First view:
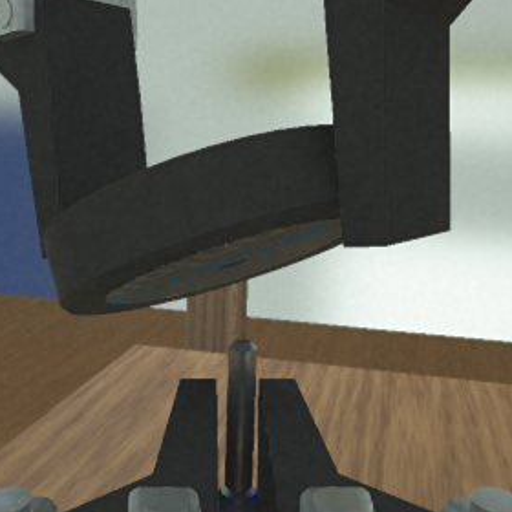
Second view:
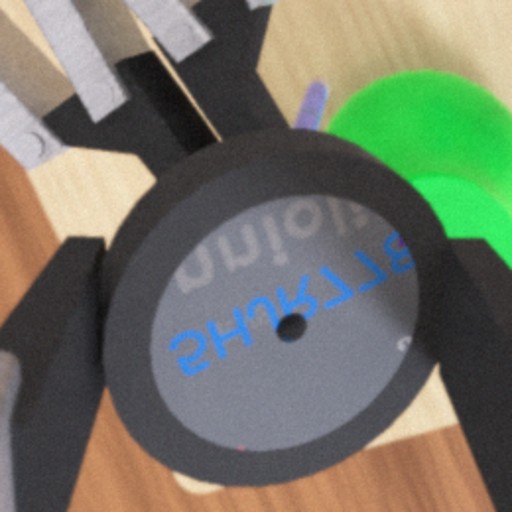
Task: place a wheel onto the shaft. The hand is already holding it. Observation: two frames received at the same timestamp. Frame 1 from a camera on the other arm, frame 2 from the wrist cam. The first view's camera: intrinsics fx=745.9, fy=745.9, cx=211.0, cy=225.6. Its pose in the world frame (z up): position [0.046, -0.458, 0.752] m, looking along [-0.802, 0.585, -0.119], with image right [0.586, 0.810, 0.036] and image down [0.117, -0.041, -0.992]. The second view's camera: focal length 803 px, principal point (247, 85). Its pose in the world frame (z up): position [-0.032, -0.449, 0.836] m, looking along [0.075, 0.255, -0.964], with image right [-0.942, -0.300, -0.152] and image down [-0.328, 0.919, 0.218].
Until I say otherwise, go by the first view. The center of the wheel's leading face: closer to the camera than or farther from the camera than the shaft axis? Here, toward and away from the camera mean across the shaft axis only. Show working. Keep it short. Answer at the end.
The first view: leading end at (232, 264), shaft at (242, 341)
The second view: leading end at (266, 289), shaft at (261, 257)
Let g be the gap along the axis, d the offset away from the first view's camera, and s the offset to the right in the first view
s ≈ -1.8 mm
In the first view it looks 10.4 mm out along the axis: 0.96 g + 0.29 d = 10.4
In the second view it looks 2.1 mm across the axis (right is positive): 0.78 d - 0.63 s = 2.1
Solving: g = 10.5 mm, d = 1.2 mm
So: farther
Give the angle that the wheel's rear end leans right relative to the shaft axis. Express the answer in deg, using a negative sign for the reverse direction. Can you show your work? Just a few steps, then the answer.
Leading end at (232, 264)
10 mm back along its center line: (211, 197)
If it were straight, that would be at (234, 193)
The difference has a component of 23.4 px left
At about 7.18 px/mm, that's 23.4 / 7.18 = 3.3 mm
Its rear end leans asin(3.3 / 10) = 19° that way, so its leading end points right
So: -19
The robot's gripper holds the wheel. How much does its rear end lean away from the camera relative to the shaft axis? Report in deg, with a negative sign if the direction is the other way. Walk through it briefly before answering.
If it were straight, the wheel would be seen about 79° from end-on
It's seen about 98° from end-on
Its rear end leans 98 - 79 = 19° farther from the camera, so its leading end points closer to the camera
So: 19
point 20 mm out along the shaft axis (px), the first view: (247, 198)
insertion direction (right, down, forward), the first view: [-0.02, 0.99, 0.14]
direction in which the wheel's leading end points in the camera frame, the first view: [0.29, 0.94, -0.20]
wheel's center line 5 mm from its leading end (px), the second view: (278, 307)
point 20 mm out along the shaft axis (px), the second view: (239, 320)
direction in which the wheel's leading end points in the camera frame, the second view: [-0.30, -0.26, 0.92]
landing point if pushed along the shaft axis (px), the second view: (275, 258)
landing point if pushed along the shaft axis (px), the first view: (229, 338)
